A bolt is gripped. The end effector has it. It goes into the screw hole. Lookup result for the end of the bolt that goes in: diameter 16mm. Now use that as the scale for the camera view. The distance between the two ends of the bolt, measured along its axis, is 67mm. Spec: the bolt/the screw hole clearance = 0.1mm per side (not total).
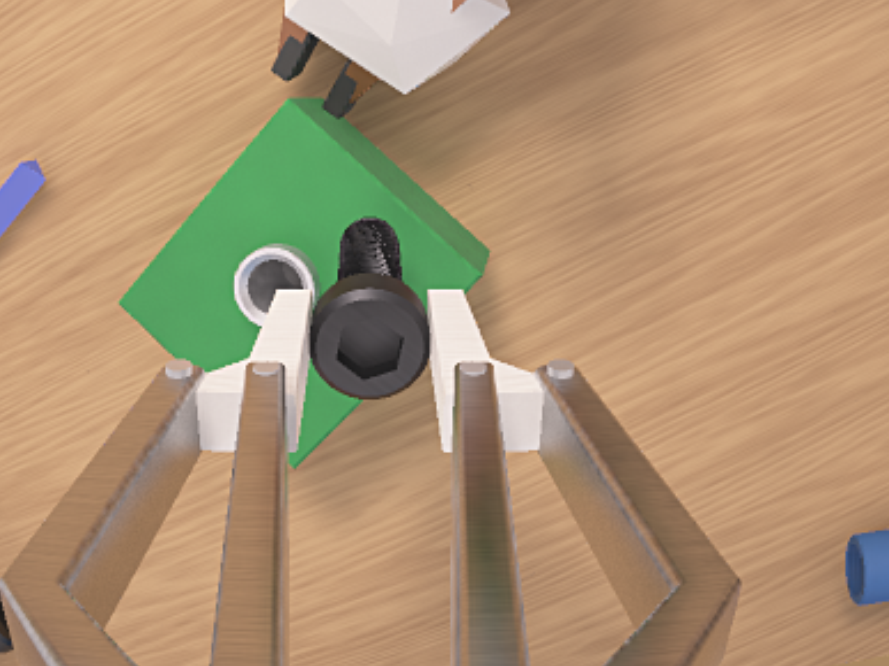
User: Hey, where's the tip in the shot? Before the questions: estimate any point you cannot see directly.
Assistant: (369, 244)
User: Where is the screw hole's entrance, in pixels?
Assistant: (273, 289)
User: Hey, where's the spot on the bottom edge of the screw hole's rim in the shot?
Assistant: (273, 317)
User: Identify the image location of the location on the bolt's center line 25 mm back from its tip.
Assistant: (369, 276)
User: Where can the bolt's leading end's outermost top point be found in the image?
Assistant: (369, 218)
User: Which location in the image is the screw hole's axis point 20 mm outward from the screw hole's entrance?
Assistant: (252, 304)
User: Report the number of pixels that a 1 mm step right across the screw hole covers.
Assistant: 3.4
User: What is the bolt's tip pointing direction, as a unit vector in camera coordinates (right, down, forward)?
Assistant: [0.00, -0.24, 0.97]
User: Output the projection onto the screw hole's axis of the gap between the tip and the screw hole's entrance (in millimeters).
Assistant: 5.3
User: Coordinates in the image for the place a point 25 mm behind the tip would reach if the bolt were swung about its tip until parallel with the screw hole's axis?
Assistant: (351, 260)
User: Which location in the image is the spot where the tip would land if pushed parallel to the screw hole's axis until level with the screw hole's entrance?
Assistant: (373, 241)
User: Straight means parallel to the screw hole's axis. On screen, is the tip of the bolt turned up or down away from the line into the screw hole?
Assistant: up
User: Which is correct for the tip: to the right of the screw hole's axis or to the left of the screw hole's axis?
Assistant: right
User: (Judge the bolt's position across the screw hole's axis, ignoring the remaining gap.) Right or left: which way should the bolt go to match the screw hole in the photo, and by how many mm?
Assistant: Left, 28.4 mm
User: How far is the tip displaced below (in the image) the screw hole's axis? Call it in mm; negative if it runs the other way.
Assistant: -14.5
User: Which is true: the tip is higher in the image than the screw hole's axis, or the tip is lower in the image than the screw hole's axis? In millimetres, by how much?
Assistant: 14.5 mm higher
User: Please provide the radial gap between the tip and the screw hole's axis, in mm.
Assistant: 31.9
